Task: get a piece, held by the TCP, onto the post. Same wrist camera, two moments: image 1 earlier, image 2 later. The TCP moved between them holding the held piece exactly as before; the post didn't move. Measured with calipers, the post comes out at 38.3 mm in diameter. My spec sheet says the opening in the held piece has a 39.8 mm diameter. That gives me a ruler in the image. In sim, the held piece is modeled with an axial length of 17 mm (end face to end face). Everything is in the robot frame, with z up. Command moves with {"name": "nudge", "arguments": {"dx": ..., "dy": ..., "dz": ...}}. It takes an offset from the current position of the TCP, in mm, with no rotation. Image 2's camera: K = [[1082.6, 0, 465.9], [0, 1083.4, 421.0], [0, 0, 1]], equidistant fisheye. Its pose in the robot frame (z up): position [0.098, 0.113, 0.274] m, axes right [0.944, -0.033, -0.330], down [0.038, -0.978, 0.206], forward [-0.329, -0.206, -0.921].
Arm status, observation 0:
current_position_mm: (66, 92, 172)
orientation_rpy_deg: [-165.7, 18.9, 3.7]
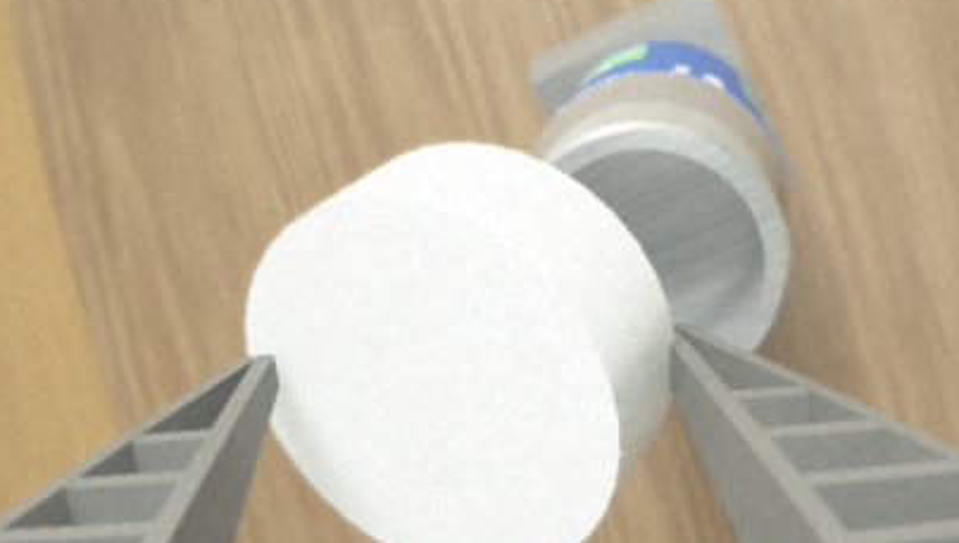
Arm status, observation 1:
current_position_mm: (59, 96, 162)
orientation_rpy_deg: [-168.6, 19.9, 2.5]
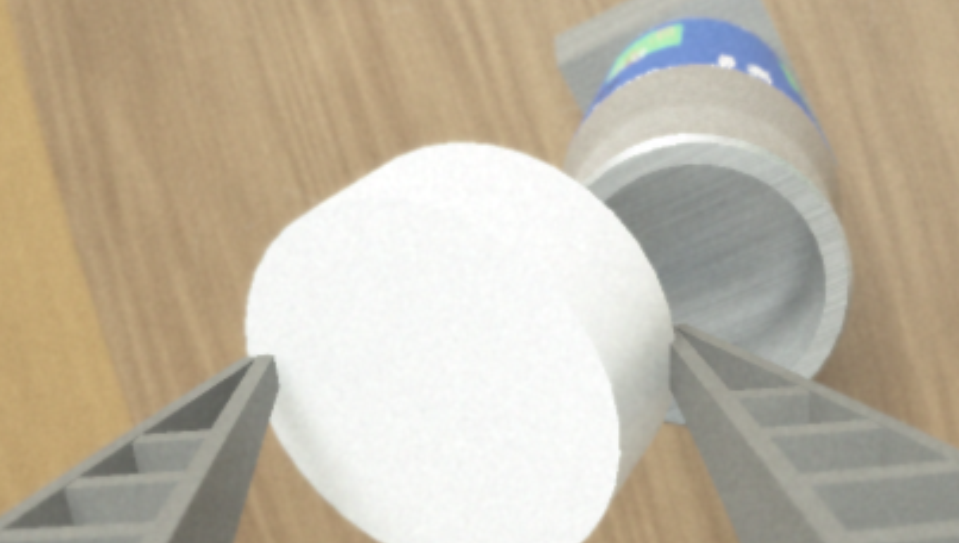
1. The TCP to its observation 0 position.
{"name": "nudge", "arguments": {"dx": 7, "dy": -4, "dz": 10}}
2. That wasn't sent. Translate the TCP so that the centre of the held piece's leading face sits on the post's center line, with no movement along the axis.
{"name": "nudge", "arguments": {"dx": 23, "dy": 1, "dz": -3}}
